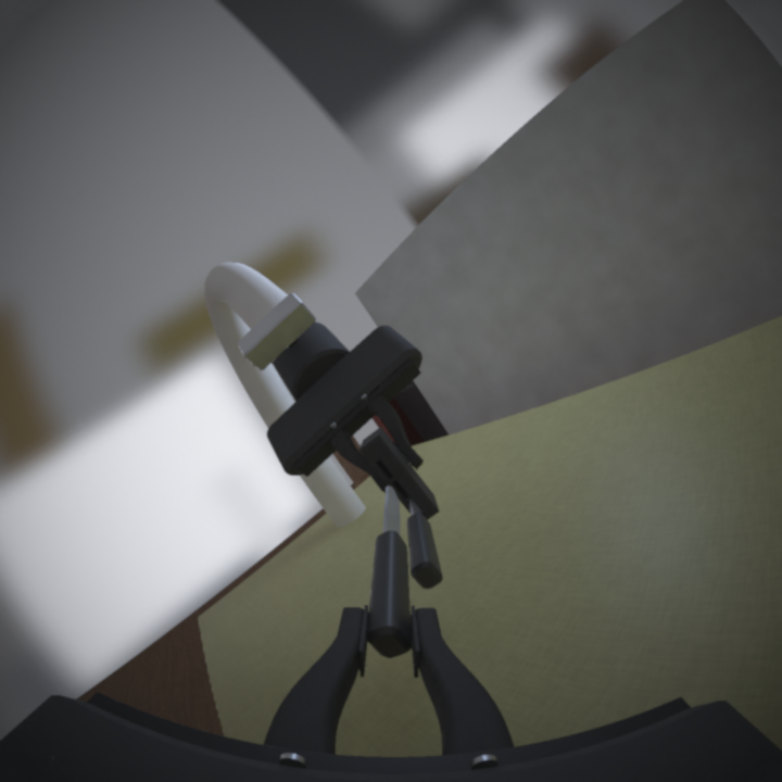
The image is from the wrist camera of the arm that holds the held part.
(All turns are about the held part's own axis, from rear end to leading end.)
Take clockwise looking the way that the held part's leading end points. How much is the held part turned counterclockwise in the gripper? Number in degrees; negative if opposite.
+30
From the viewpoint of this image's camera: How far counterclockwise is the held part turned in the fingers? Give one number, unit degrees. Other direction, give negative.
+30
